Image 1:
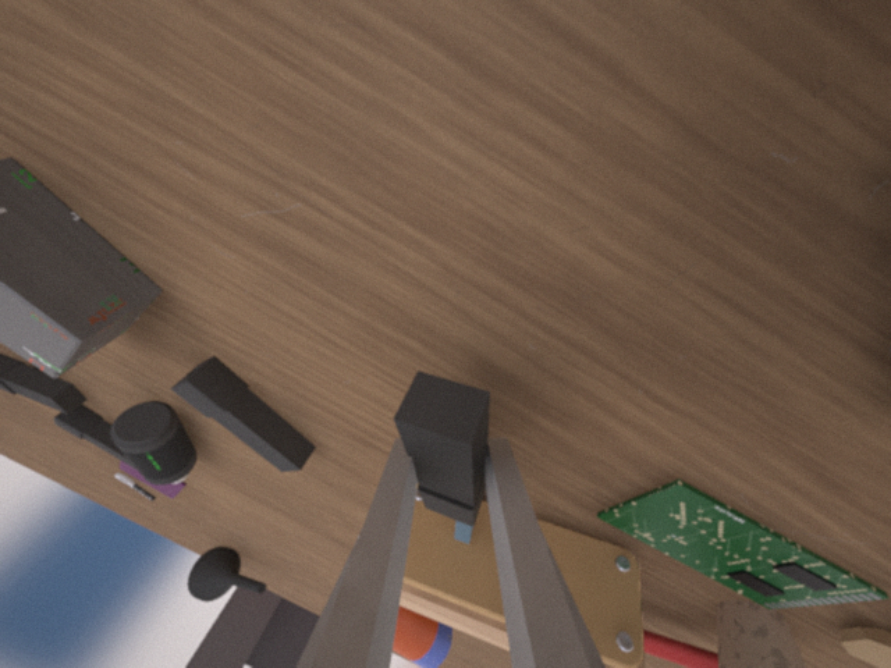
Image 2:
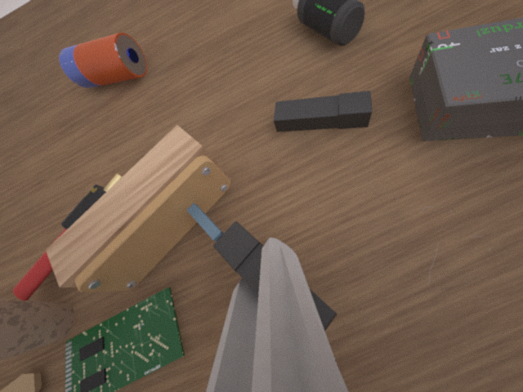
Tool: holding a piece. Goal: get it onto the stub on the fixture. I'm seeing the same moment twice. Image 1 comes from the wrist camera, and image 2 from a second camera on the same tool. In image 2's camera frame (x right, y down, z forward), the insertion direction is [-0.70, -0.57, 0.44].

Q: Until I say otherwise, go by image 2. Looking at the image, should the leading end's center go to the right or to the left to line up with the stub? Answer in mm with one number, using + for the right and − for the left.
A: -3.7
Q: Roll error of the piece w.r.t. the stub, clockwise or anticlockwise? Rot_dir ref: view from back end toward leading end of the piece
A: clockwise
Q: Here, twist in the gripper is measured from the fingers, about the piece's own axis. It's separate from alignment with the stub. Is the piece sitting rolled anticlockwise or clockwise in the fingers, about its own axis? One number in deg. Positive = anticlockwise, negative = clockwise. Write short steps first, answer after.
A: Across its leading end, its midline runs from (219, 250) to (241, 225)
Square in the fingers, that would run from (222, 250) to (238, 224)
So it's rolled about 21° clockwise
=> -21
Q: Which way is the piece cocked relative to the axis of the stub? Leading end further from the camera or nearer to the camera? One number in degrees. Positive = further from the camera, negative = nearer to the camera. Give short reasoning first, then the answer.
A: If it were straight, the piece would be seen about 65° from end-on
It's seen about 56° from end-on
Its back end leans 65 - 56 = 9° nearer to the camera, so its leading end points further from the camera
=> 9
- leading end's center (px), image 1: (456, 494)
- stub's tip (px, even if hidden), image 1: (467, 506)
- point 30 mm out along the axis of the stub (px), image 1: (474, 452)
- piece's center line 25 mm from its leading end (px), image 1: (451, 462)
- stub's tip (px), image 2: (219, 237)
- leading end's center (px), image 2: (230, 237)
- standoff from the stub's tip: 3.8 mm
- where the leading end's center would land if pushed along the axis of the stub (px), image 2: (225, 232)
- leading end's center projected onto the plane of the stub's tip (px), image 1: (455, 500)
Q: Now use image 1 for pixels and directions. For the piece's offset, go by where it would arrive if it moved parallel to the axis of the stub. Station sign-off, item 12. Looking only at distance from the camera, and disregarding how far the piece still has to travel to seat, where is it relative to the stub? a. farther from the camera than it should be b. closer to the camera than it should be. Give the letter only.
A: a
